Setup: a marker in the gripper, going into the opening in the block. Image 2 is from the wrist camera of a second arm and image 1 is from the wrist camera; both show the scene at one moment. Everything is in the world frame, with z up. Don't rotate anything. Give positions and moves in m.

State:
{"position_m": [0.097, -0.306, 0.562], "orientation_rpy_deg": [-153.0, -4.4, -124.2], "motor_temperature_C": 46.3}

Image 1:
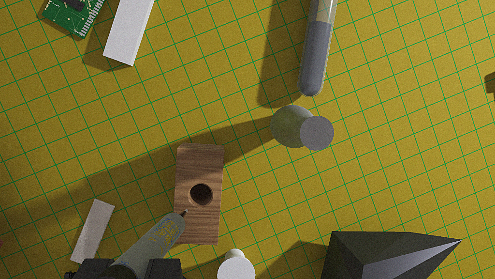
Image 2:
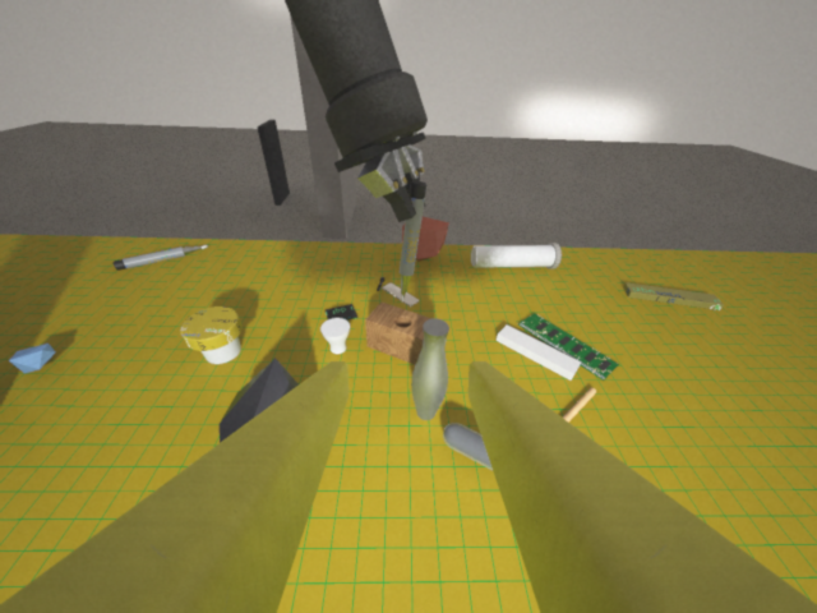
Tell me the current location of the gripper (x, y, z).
[0.097, -0.306, 0.562]
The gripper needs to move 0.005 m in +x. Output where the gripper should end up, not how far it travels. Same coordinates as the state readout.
[0.102, -0.306, 0.562]
